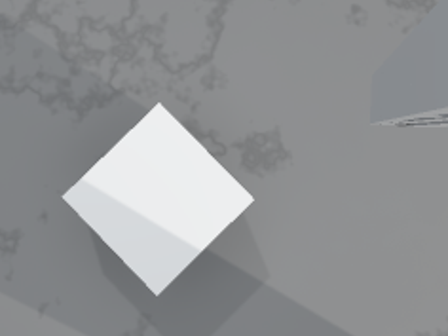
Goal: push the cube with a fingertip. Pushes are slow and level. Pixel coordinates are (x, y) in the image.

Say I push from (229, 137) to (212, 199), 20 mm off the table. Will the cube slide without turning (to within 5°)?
No.
